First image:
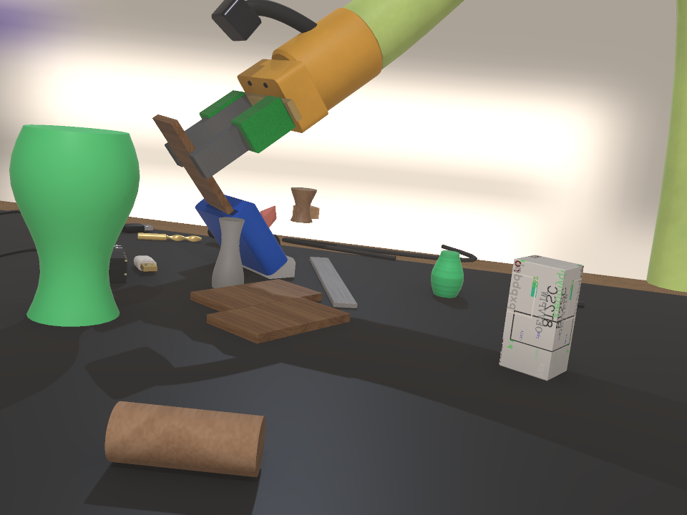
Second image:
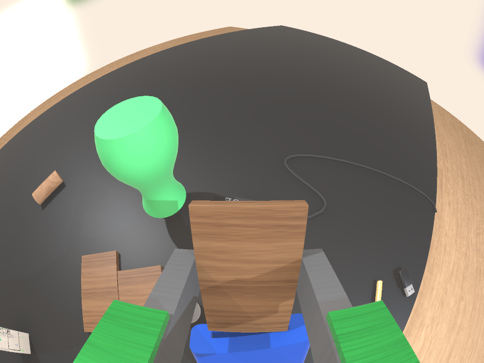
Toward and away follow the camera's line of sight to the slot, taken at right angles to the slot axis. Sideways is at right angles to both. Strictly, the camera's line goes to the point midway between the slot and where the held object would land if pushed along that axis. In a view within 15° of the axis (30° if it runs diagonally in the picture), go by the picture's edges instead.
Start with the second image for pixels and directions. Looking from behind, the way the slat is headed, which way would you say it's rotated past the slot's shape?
Clockwise.

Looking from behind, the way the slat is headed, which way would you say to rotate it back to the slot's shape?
Counterclockwise.

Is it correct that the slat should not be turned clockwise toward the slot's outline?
Yes

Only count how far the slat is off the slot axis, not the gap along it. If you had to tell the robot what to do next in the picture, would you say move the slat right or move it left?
I'd say move it right.

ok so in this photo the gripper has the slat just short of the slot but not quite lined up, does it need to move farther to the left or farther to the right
farther to the right

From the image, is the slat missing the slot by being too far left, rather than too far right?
Yes

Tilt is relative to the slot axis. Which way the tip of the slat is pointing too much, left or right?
It points too much to the left.

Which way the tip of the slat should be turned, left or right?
It should be turned to the right.
